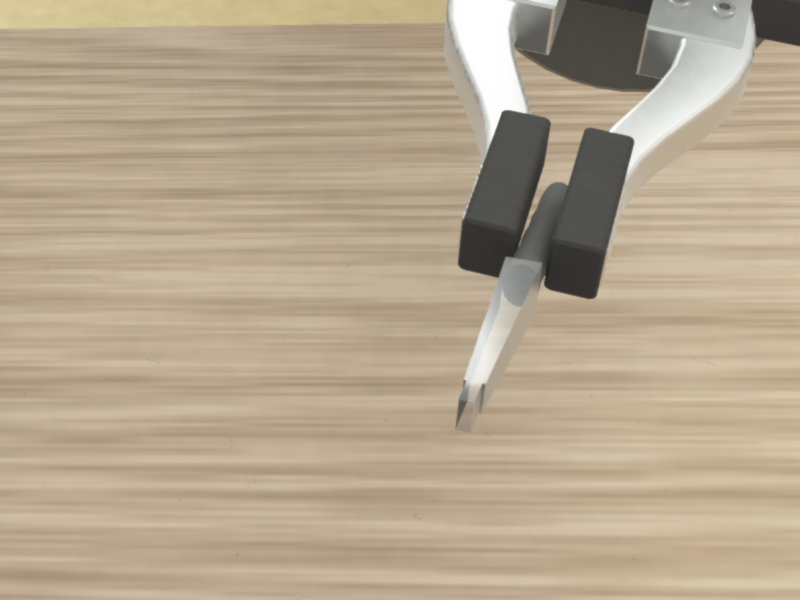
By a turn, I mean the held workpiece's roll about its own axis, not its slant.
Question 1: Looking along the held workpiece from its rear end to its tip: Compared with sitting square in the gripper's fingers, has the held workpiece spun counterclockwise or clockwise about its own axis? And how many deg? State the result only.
4° clockwise
